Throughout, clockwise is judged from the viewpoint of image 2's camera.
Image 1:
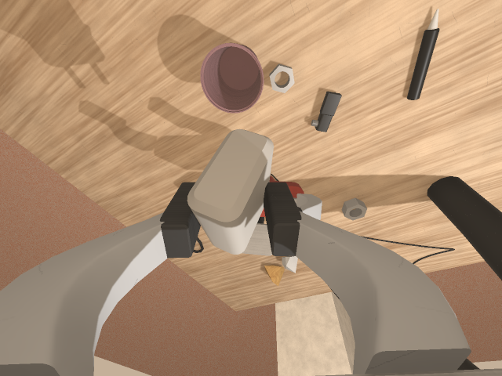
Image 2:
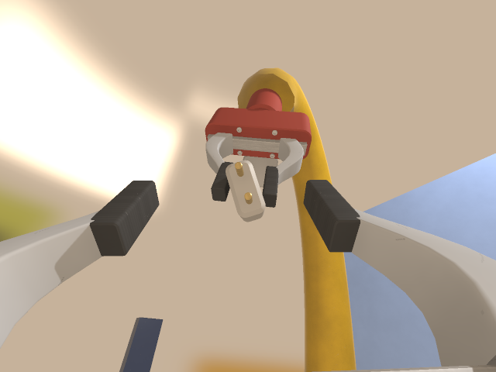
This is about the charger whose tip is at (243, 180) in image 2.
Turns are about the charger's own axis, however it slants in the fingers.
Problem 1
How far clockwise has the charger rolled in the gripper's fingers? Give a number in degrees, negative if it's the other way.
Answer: -24.7
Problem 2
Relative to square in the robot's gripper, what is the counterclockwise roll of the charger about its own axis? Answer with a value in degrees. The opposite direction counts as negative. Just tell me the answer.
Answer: 24.7
